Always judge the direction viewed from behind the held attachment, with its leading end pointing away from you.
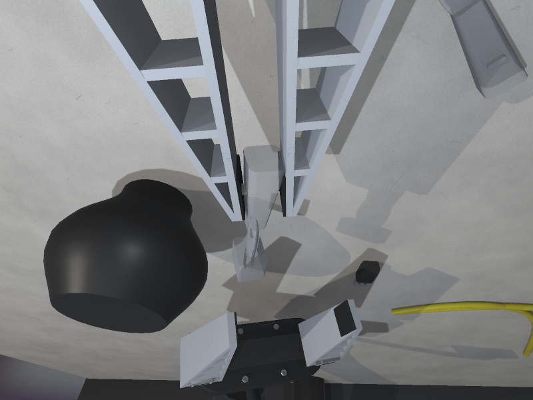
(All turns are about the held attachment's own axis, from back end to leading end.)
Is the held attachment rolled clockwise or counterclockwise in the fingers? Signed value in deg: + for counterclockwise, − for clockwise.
11
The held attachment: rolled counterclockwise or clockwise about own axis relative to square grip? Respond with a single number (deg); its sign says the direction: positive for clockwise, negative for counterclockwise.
-11
